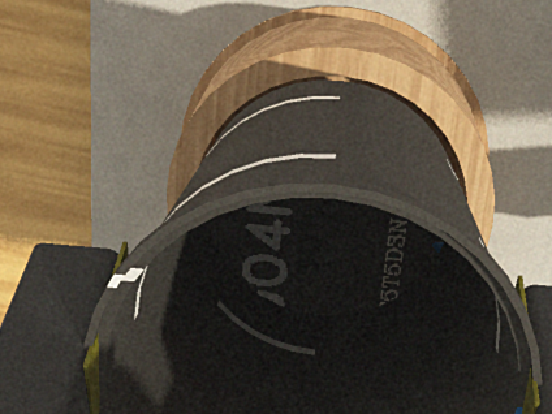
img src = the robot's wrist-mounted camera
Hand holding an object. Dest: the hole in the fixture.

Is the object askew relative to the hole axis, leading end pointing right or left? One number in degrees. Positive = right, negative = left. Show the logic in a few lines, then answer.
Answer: Leading end at (329, 204)
50 mm back along its center line: (317, 341)
If it were straight, that would be at (317, 341)
The difference has a component of 0.0 px left
At about 7.29 px/mm, that's 0.0 / 7.29 = 0.0 mm
Its tail end leans asin(0.0 / 50) = 0° that way
Answer: 0
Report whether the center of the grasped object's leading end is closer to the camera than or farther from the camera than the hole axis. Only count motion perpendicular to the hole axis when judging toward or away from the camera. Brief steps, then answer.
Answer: Leading end at (329, 204), hole at (330, 209)
Gap along the axis ≈ 4.3 mm
Pushed straight in, it lands at (329, 196)
Its miss has a component of 13.0 px closer to the camera
Scale that way ≈ 4.93 px/mm
Offset = 13.0 / 4.93 = 2.6 mm
Answer: closer
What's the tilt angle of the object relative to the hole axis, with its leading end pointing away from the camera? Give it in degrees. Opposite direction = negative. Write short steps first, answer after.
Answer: Leading end at (329, 204)
50 mm back along its center line: (317, 341)
If it were straight, that would be at (317, 341)
The difference has a component of 0.0 px farther from the camera
At about 6.35 px/mm, that's 0.0 / 6.35 = 0.0 mm
Its tail end leans asin(0.0 / 50) = 0° that way
Answer: 0
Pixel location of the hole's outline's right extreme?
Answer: (466, 220)
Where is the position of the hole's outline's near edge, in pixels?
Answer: (342, 76)
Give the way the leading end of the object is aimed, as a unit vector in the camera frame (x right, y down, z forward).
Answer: [-0.01, -0.40, 0.92]
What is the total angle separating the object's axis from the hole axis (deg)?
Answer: 0
